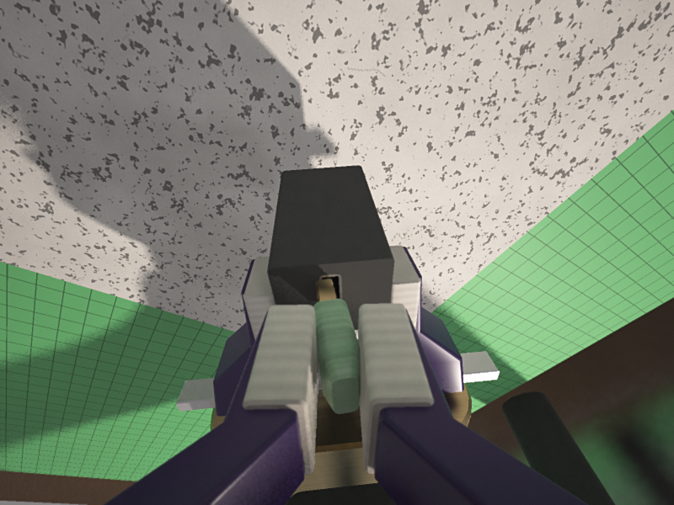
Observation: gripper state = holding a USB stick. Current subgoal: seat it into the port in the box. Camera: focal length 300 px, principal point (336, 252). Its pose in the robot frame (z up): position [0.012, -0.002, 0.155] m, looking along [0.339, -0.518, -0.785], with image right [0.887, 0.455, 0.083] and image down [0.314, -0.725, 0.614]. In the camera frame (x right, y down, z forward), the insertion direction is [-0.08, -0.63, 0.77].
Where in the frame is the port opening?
(331, 291)
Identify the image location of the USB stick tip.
(325, 296)
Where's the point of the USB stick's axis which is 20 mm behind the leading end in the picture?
(335, 347)
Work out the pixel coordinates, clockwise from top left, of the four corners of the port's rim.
(321, 277), (338, 275), (340, 305), (324, 306)
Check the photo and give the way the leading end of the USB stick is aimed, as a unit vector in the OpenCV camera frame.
[-0.15, -0.44, 0.88]
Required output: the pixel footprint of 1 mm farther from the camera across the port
2.4
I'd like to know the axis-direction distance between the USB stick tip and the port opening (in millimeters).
2
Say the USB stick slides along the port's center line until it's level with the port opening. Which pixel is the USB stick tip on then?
(324, 292)
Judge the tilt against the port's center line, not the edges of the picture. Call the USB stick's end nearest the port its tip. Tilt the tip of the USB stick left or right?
Right
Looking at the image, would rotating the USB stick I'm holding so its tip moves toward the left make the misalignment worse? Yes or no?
Yes
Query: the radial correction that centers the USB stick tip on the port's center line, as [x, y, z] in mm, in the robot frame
[1.6, 1.1, 0.0]
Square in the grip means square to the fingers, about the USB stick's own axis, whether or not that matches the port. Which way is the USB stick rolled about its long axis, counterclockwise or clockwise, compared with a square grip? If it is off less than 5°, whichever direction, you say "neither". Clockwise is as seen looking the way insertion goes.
neither
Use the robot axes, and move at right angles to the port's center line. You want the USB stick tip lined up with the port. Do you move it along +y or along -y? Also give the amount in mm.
1 mm +y
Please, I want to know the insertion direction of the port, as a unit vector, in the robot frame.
[-0.01, 0.02, -1.00]
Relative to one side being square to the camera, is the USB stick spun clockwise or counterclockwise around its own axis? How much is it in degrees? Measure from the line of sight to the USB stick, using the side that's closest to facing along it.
6° clockwise
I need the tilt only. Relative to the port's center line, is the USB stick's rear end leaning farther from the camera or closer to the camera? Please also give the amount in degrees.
13° closer
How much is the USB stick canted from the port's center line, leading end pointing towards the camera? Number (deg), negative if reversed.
-13
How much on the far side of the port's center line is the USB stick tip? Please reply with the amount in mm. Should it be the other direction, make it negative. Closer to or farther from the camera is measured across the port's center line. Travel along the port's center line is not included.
0
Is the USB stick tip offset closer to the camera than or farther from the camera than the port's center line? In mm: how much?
0 mm
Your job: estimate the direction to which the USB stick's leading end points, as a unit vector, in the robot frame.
[0.03, -0.21, -0.98]
